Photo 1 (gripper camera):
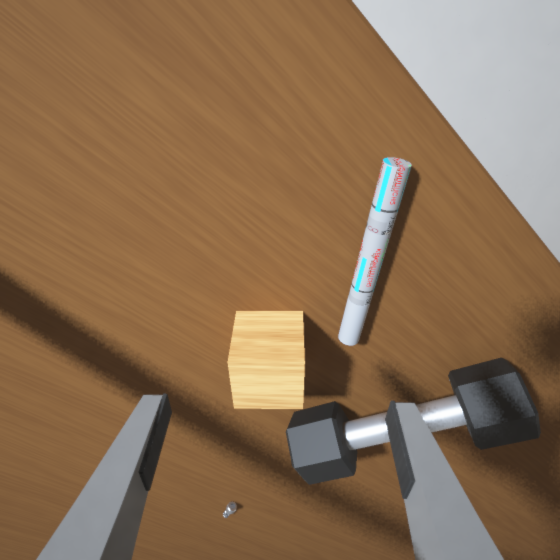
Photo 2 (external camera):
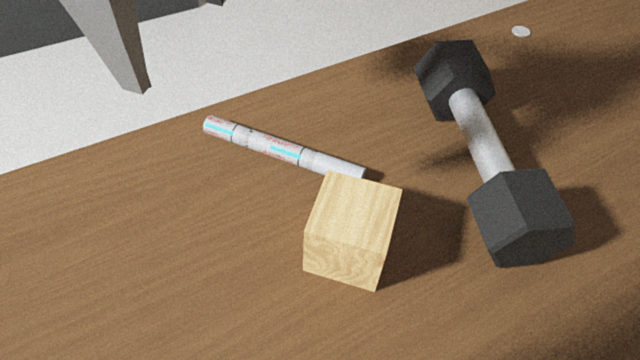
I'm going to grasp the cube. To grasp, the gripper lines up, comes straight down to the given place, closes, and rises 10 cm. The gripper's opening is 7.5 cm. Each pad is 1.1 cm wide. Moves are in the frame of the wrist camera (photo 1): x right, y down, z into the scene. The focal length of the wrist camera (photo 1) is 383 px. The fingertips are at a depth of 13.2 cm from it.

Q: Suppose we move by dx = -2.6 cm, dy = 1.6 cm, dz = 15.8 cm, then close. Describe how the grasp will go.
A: A finger hits the cube on the way in.

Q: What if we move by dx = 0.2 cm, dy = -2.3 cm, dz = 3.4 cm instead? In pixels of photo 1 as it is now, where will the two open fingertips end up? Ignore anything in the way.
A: [197, 324] and [370, 329]

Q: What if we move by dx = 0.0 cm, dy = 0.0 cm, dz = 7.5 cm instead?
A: [209, 358] and [348, 362]
